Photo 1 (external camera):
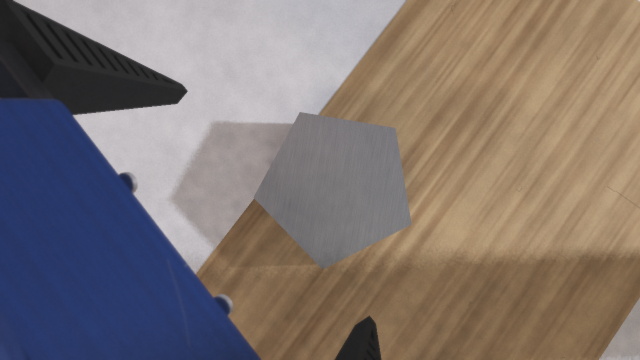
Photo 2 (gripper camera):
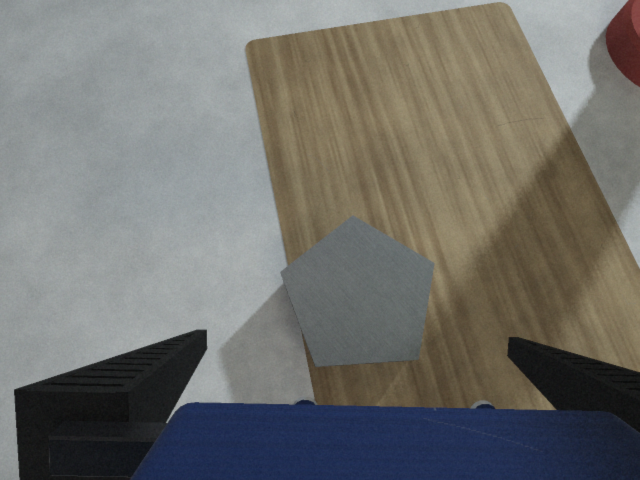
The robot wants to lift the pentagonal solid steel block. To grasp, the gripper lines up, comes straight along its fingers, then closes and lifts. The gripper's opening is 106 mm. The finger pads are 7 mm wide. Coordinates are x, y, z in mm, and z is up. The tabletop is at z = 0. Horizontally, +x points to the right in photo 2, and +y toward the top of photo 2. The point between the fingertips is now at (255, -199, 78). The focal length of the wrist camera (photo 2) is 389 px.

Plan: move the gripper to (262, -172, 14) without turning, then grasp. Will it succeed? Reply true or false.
true
